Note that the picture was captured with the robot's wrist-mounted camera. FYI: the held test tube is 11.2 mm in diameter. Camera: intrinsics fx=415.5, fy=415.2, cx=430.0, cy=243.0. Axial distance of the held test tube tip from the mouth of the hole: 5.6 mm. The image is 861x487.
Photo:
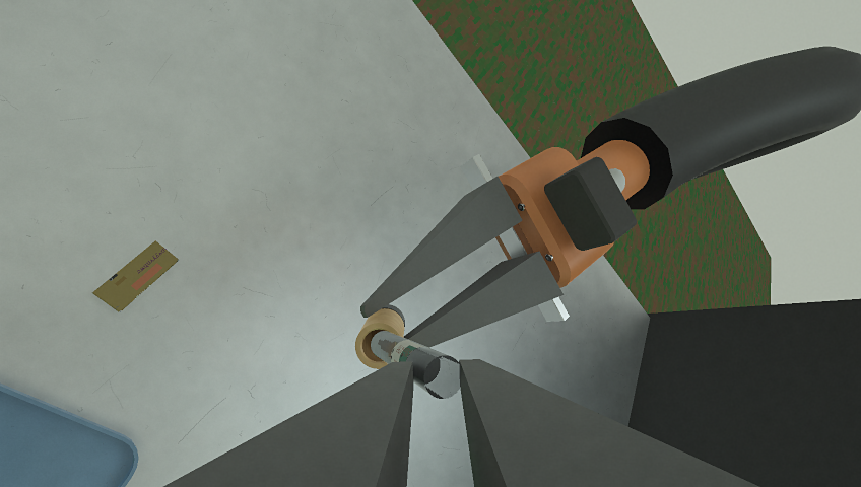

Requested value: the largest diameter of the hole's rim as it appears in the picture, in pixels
33 px

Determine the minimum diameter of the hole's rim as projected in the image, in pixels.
32 px

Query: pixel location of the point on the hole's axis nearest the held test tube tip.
(377, 349)

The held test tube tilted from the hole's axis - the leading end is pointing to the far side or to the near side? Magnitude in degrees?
Far side, 13°

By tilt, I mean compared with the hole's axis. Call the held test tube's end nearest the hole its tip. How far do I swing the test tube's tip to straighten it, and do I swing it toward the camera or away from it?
13°, toward the camera

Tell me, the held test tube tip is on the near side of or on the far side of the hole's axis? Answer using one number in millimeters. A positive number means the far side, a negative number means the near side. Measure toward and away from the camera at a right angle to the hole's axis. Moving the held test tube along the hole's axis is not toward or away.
-3.1

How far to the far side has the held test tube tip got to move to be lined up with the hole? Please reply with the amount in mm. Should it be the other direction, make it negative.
3.1

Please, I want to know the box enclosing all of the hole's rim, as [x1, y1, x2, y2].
[362, 329, 394, 362]

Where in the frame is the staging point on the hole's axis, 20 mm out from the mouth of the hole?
(373, 360)

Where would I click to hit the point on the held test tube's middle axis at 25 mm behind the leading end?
(399, 352)

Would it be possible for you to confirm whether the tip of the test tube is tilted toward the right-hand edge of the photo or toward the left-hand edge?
It is tilted toward the left-hand edge.

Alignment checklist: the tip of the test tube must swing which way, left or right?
right

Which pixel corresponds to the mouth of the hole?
(378, 346)

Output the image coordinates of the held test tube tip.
(383, 344)
